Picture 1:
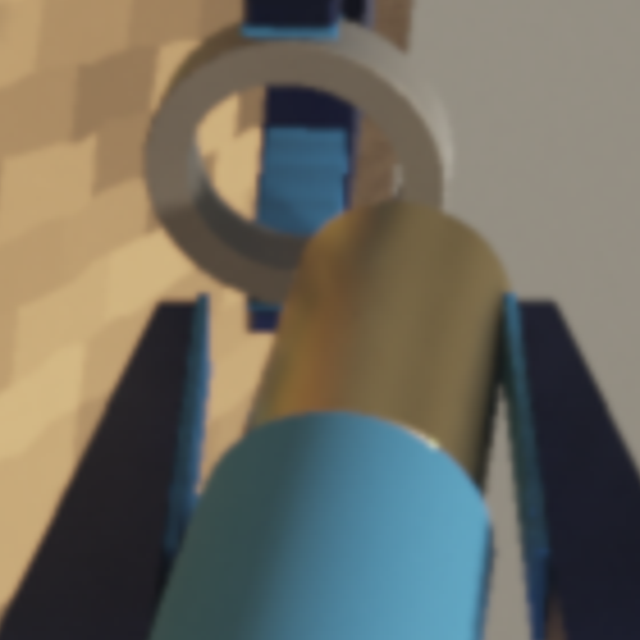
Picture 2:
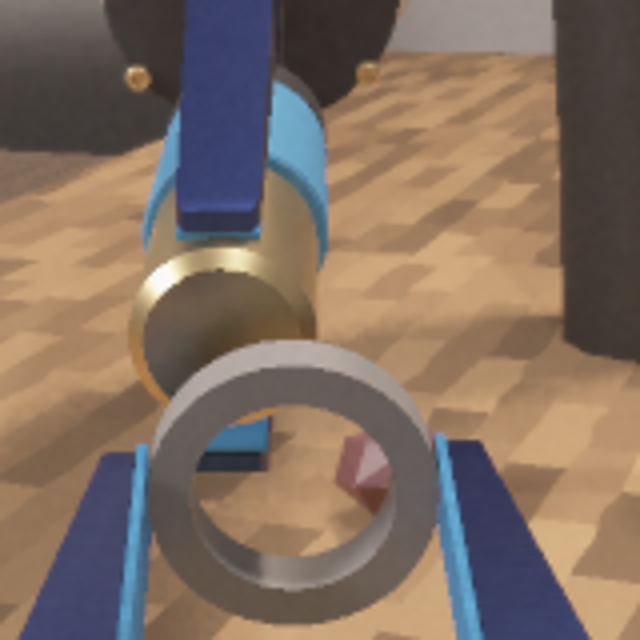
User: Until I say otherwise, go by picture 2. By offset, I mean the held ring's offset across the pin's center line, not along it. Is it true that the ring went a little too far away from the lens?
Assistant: Yes
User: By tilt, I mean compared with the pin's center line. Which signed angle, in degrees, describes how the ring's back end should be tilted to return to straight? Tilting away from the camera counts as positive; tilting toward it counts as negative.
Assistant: -2°
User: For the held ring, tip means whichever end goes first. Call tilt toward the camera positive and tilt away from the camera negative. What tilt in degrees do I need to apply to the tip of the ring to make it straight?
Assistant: -2°
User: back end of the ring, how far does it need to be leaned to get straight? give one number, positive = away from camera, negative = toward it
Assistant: -2°
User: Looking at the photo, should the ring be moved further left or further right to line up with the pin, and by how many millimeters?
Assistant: Further left, 9.3 mm
